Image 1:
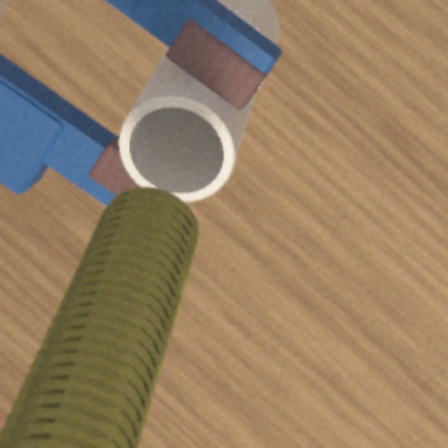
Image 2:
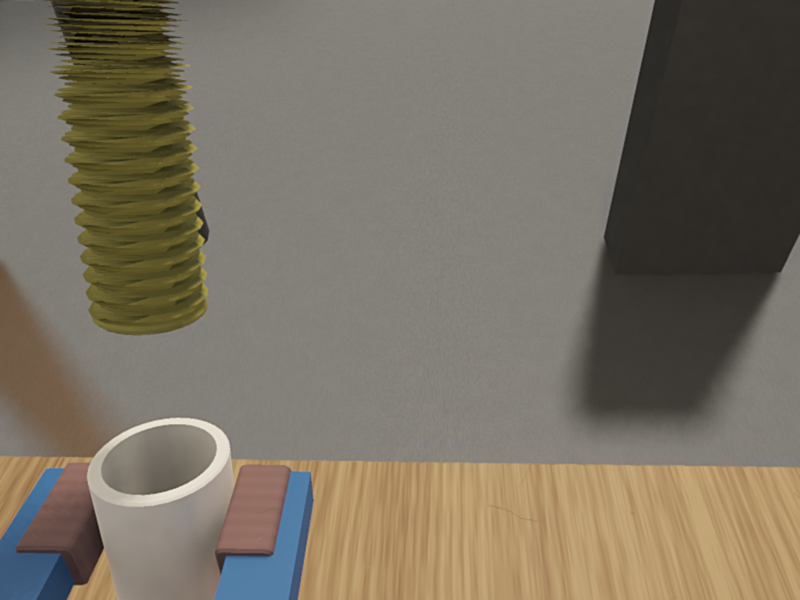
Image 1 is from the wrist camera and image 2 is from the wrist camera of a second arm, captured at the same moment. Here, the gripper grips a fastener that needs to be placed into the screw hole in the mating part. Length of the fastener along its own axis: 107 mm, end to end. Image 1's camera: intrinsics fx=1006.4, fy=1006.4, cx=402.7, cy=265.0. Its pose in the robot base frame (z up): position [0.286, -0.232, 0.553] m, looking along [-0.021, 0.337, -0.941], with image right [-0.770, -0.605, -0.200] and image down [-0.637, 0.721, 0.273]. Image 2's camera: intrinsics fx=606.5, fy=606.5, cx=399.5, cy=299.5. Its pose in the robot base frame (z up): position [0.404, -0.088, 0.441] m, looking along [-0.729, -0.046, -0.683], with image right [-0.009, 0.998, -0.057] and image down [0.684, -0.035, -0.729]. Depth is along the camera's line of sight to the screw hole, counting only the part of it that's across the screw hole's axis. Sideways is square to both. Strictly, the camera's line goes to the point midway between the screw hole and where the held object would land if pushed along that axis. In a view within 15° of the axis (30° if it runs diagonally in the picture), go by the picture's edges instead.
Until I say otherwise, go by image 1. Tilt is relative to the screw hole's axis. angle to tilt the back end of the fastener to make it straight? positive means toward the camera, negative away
+2°
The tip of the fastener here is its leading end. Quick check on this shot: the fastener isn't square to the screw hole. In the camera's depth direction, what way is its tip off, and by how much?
Toward the camera, 2°
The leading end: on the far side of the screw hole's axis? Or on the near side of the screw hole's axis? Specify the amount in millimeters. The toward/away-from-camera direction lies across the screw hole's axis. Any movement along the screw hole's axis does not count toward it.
far side, 2.5 mm
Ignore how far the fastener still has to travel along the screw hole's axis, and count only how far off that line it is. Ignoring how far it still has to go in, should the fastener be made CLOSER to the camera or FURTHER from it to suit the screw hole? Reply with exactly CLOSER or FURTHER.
CLOSER
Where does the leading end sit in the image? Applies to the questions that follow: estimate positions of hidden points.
(151, 226)
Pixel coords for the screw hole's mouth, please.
(176, 151)
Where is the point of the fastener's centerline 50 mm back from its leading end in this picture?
(92, 385)
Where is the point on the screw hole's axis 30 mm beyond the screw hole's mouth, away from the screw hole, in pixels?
(150, 212)
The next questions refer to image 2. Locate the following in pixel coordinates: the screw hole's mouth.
(160, 456)
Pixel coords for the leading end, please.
(151, 312)
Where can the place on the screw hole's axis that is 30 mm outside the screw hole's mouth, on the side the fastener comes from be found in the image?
(135, 320)
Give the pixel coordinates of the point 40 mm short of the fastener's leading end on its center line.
(123, 74)
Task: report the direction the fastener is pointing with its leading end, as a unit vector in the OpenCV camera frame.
[-0.05, 0.92, 0.39]
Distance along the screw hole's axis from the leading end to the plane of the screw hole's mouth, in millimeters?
30.8 mm
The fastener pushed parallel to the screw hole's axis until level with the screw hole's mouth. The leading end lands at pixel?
(175, 451)
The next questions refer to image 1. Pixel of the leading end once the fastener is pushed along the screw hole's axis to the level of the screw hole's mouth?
(178, 162)
